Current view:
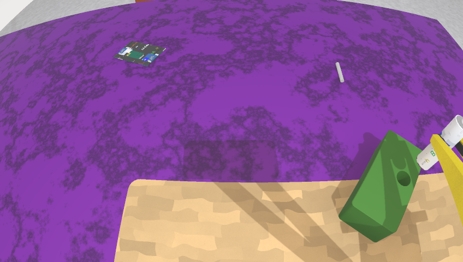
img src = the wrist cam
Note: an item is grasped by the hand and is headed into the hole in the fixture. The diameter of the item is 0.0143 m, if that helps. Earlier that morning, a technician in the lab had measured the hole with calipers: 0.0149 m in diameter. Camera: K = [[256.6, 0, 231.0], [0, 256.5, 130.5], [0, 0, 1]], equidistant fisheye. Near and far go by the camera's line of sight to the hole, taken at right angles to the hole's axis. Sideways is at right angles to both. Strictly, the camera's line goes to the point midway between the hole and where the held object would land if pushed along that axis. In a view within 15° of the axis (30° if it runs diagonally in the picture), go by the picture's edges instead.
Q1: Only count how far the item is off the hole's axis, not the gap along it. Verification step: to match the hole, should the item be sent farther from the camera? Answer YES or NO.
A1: NO

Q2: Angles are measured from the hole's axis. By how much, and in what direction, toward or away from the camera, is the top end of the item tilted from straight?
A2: 6° away from the camera

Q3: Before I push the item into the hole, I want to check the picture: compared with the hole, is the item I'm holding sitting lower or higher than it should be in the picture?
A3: lower
